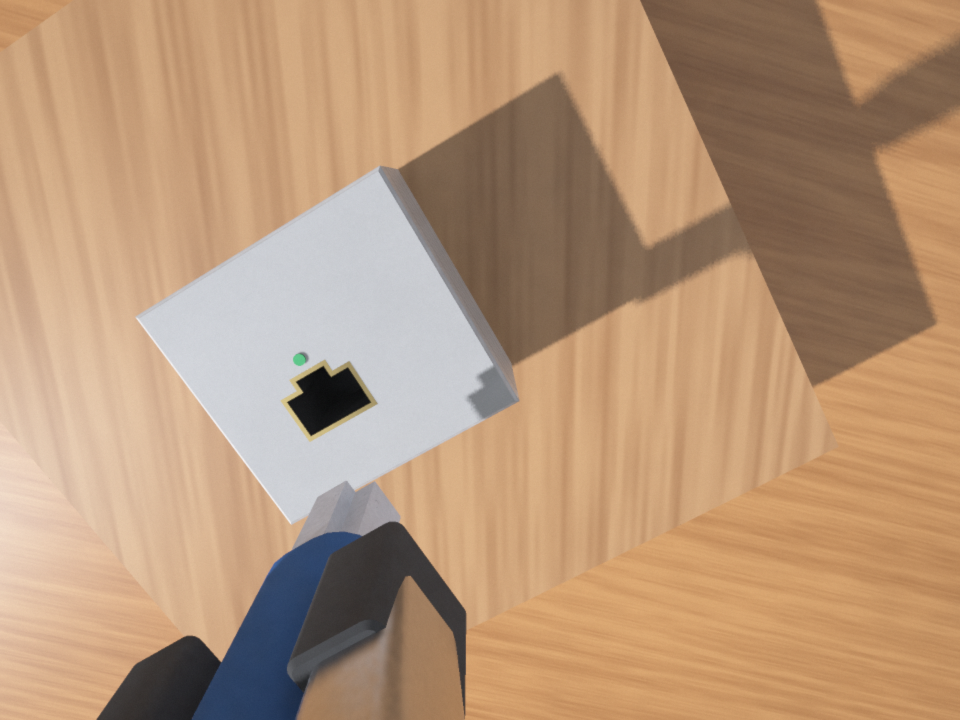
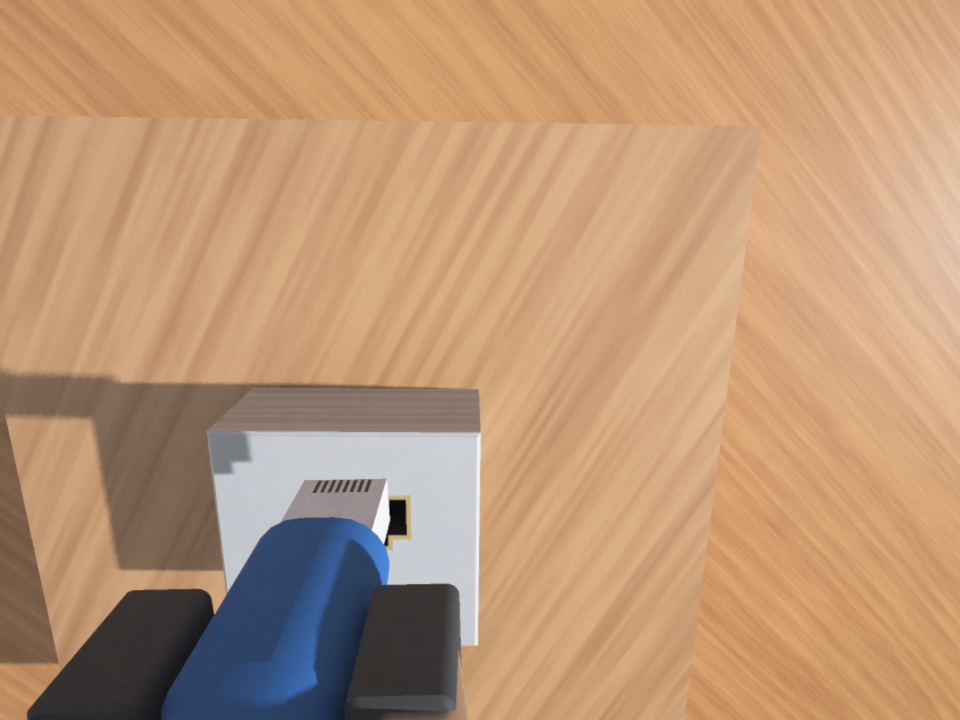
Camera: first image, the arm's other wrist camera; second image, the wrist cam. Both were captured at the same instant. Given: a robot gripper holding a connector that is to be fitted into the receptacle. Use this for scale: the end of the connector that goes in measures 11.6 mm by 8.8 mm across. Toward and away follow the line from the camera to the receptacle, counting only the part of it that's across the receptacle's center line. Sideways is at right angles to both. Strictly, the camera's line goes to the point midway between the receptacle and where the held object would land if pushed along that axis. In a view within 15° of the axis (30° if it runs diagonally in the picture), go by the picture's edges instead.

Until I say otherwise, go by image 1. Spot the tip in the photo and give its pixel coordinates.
(354, 517)
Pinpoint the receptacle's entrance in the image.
(329, 402)
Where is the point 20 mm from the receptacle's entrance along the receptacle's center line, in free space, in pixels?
(295, 453)
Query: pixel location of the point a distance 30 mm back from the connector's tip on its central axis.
(297, 678)
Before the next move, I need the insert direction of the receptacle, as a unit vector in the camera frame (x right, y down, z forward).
[-0.01, -0.28, 0.96]
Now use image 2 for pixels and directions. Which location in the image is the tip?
(347, 499)
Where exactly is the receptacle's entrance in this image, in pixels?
(372, 517)
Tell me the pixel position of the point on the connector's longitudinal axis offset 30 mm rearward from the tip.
(286, 655)
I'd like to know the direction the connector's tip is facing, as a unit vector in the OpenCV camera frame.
[-0.01, -0.28, 0.96]
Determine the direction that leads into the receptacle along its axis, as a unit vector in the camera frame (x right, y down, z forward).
[-0.01, -0.28, 0.96]
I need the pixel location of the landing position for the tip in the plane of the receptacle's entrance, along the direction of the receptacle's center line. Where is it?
(367, 448)
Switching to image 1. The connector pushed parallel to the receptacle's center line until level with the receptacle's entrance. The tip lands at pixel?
(373, 463)
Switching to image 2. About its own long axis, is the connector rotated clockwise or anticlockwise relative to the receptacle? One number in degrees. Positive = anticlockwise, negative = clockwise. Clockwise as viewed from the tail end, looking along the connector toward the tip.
1.5
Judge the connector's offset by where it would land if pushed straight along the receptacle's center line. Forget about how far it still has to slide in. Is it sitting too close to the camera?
Yes
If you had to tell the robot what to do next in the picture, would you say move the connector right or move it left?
I'd say move it right.
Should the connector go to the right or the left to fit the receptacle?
It should go to the right.
